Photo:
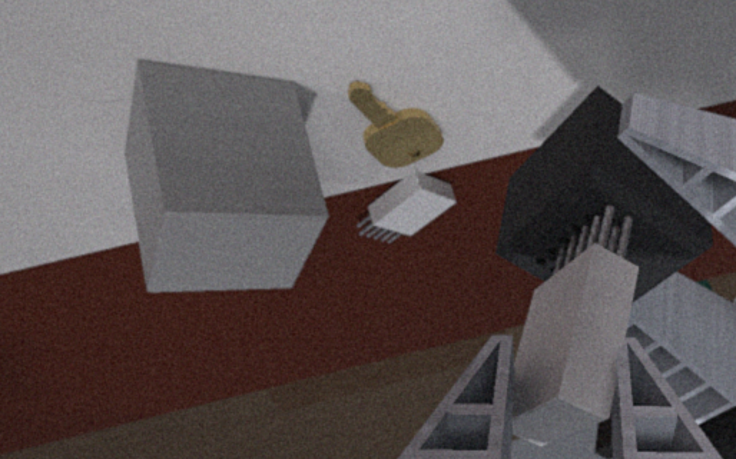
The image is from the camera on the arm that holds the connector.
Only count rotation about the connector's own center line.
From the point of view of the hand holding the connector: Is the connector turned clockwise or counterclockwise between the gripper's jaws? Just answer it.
clockwise
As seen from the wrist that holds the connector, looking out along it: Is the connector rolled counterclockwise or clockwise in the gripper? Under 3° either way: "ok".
clockwise
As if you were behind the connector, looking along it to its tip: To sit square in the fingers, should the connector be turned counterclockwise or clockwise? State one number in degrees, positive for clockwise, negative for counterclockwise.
-30
